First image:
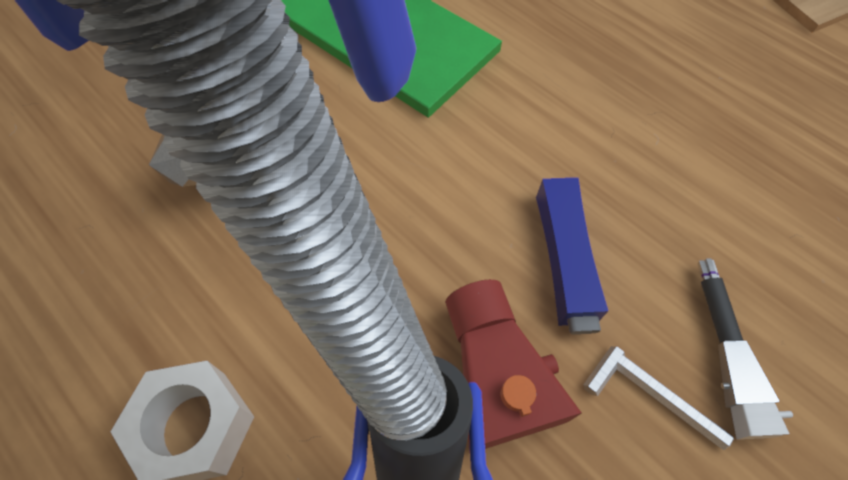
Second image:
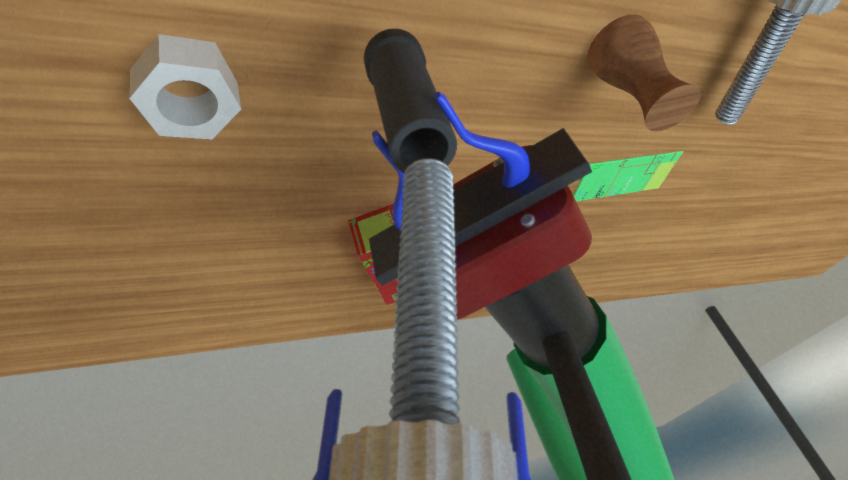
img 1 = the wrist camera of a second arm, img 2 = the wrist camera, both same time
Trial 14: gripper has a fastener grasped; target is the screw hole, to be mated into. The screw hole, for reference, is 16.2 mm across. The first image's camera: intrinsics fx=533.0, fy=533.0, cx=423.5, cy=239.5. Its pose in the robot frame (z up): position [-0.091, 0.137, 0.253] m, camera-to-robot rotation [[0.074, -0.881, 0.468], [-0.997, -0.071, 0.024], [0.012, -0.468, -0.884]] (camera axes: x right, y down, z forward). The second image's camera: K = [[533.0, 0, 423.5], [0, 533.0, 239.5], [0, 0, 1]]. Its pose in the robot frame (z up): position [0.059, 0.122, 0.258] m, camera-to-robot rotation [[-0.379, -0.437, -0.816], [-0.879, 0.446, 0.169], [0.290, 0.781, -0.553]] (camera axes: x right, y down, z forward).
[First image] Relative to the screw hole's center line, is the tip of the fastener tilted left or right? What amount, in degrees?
Right, 13.4 deg

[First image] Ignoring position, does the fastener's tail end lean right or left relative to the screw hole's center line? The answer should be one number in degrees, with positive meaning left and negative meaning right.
13.4

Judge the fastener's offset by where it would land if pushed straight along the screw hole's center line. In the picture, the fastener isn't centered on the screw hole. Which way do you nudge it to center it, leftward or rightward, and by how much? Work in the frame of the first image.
Rightward, 2.5 mm

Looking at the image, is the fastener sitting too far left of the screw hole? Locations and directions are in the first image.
Yes

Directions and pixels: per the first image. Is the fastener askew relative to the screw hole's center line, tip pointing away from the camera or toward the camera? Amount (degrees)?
Away, 0.5 deg

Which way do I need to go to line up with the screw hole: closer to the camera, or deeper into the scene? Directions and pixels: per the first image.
Deeper into the scene.

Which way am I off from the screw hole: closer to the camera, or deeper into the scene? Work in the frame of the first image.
Closer to the camera.

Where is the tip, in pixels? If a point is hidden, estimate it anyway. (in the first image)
(406, 400)

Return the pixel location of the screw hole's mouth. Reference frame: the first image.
(419, 400)

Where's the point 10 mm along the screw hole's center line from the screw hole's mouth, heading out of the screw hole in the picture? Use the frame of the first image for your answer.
(420, 377)

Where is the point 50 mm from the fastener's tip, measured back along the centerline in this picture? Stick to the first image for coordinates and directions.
(307, 225)

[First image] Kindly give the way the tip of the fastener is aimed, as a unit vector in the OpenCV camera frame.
[0.22, 0.64, 0.74]

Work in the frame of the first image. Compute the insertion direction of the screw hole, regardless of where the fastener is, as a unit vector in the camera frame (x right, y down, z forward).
[-0.02, 0.67, 0.75]

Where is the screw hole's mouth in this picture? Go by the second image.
(424, 149)

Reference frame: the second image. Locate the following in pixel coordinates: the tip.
(428, 176)

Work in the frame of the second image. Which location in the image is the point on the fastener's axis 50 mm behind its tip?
(426, 308)

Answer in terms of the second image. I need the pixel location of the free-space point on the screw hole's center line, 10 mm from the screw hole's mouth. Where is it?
(429, 167)

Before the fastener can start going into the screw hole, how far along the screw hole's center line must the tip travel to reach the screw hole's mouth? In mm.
8.3 mm

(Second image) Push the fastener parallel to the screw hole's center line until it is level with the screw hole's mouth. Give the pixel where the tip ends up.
(423, 161)

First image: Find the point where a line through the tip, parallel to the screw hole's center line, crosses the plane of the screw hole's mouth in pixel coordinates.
(407, 418)
